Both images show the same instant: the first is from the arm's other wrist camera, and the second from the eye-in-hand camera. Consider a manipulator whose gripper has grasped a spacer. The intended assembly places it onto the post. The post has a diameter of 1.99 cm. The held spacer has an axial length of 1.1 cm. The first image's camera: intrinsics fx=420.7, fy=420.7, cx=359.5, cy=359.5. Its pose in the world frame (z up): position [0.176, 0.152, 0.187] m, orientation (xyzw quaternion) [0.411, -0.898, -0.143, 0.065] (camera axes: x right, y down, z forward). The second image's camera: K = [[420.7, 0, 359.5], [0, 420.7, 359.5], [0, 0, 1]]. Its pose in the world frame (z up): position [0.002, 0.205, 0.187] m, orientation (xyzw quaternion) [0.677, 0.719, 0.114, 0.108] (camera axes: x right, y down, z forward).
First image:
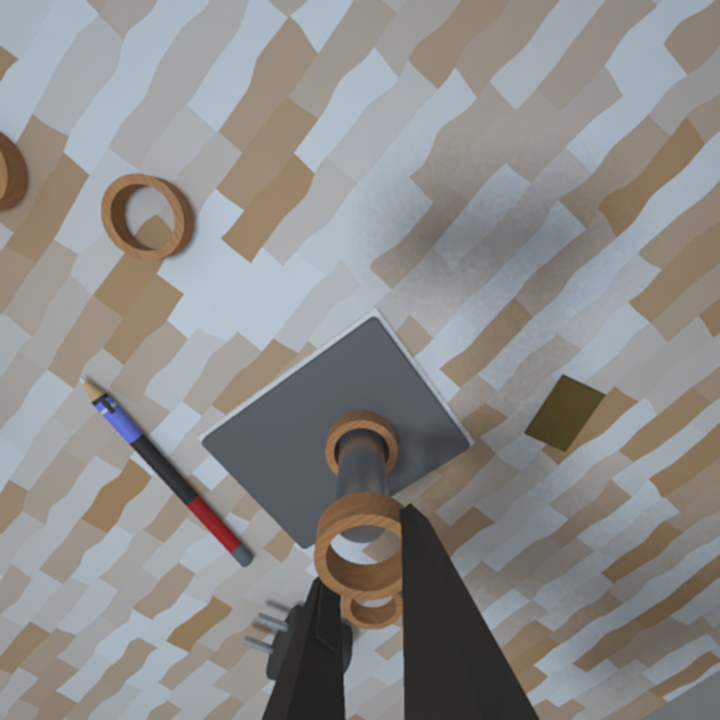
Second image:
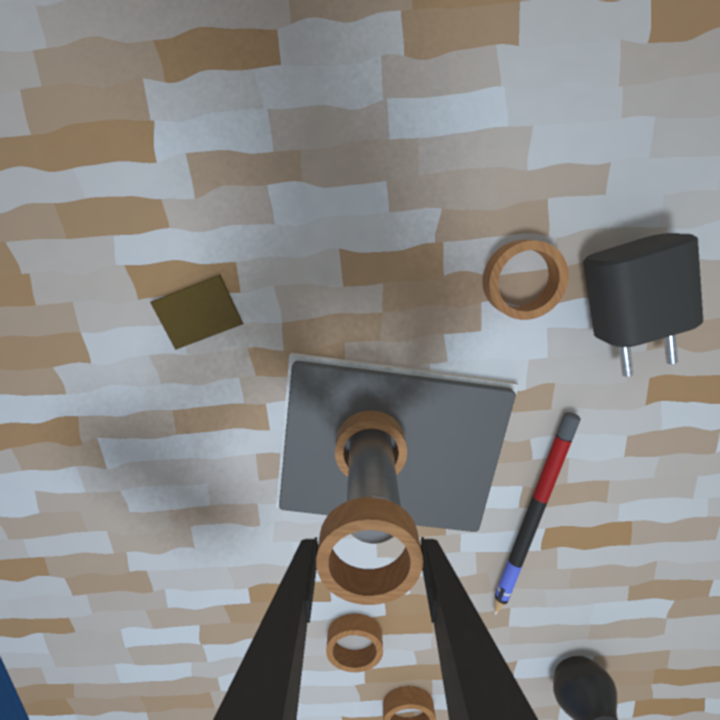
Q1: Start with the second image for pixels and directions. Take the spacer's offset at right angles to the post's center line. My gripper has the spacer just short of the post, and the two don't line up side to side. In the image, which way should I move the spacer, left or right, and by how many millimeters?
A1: Right, 2.1 mm
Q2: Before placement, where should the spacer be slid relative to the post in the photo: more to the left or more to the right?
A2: It should be slid more to the right.
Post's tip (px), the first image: [362, 522]
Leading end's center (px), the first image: [366, 533]
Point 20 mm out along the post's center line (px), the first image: [362, 568]
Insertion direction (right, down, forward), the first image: [0.00, -0.31, 0.95]
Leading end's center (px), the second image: [368, 538]
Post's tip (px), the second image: [374, 523]
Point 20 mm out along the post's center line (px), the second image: [376, 568]
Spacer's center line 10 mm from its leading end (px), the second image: [369, 561]
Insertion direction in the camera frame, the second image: [0.00, -0.31, 0.95]
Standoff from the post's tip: 7.1 mm
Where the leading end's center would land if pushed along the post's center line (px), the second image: [368, 523]
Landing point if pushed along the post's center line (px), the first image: [366, 519]
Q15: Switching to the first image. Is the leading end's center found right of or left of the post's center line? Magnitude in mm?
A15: 1.5 mm right
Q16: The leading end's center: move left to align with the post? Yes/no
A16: Yes
